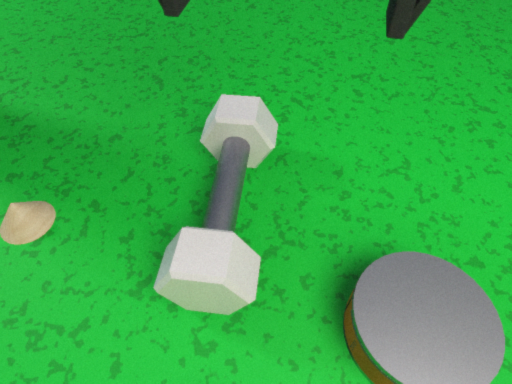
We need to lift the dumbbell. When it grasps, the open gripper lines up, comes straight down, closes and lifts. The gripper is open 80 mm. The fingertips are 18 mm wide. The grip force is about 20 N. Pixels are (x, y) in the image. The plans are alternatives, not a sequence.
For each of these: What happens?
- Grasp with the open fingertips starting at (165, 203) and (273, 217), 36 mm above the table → It slips out of the fingers as they lift.
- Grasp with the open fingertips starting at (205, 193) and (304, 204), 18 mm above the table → It's held firmly, and lifts cleanly.
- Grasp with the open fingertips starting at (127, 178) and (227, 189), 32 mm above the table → A finger hits the dumbbell on the way in.
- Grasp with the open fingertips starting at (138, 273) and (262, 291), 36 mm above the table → It slips out of the fingers as they lift.
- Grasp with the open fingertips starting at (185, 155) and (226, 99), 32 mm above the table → It slips out of the fingers as they lift.
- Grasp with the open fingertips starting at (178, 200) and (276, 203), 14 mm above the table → It's held firmly, and lifts cleanly.
